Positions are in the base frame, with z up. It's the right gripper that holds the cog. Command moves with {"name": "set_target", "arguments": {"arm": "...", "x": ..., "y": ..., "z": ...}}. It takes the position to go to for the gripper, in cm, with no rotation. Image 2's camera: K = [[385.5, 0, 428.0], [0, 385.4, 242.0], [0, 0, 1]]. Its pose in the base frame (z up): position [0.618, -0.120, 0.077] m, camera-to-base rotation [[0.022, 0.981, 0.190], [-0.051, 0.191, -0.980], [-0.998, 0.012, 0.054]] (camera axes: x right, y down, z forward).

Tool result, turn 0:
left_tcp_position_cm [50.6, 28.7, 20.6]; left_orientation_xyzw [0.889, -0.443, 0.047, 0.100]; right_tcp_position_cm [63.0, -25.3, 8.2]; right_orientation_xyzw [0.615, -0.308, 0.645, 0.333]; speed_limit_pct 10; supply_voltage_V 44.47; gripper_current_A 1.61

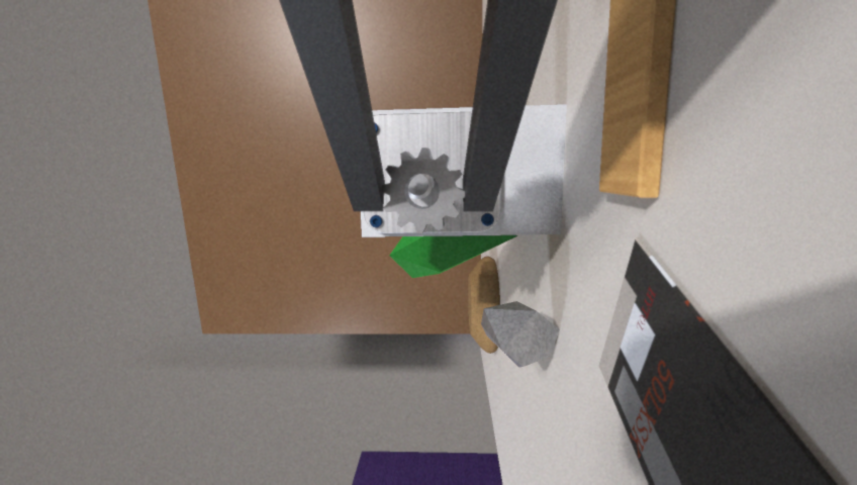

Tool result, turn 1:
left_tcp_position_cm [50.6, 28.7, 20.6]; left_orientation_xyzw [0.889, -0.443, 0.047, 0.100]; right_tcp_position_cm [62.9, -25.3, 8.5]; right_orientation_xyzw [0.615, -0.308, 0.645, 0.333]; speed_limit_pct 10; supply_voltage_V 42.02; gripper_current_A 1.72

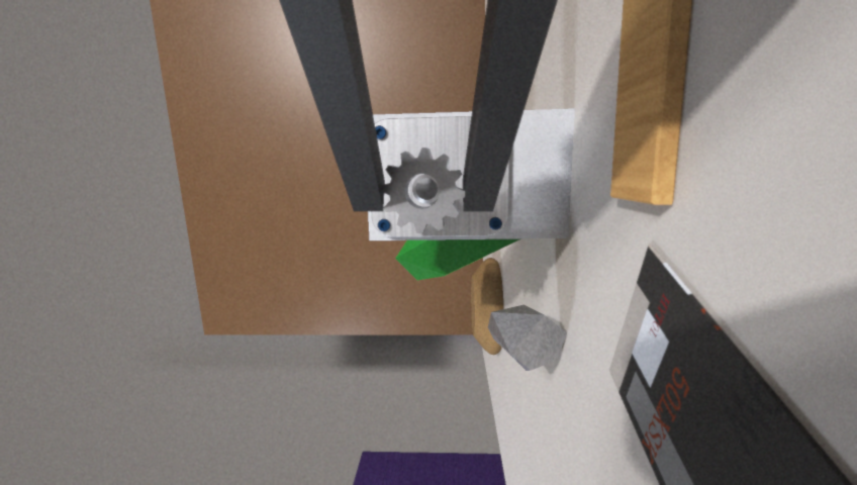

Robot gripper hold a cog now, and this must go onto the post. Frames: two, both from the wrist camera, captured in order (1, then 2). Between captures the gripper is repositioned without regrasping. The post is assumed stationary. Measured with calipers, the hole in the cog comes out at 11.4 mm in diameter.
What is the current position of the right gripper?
[62.9, -25.3, 8.5]
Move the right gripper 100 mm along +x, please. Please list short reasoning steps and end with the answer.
Now at [62.9, -25.3, 8.5]
Move by [10.0, 0.0, 0.0]
x: 62.9 + 10.0 = 72.9
y: -25.3 + 0.0 = -25.3
z: 8.5 + 0.0 = 8.5
So: {"name": "set_target", "arguments": {"arm": "right", "x": 72.9, "y": -25.3, "z": 8.5}}
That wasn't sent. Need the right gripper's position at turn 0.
[63.0, -25.3, 8.2]
